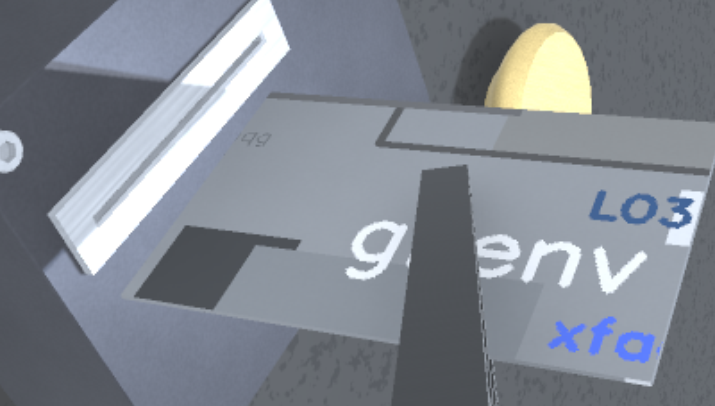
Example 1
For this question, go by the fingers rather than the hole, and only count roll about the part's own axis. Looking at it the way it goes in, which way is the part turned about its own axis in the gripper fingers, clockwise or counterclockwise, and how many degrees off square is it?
8° counterclockwise

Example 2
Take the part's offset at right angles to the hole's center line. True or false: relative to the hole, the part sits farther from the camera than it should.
False

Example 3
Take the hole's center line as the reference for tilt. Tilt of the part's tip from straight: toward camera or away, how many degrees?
Toward, 6°

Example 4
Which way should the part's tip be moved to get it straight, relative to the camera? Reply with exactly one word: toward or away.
away

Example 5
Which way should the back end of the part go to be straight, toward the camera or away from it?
Toward the camera, by 6°.

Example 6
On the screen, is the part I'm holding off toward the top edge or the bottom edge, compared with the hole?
bottom

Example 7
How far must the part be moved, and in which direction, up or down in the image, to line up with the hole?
11.3 mm up

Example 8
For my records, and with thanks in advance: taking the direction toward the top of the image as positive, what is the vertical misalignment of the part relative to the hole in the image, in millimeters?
-11.3 mm
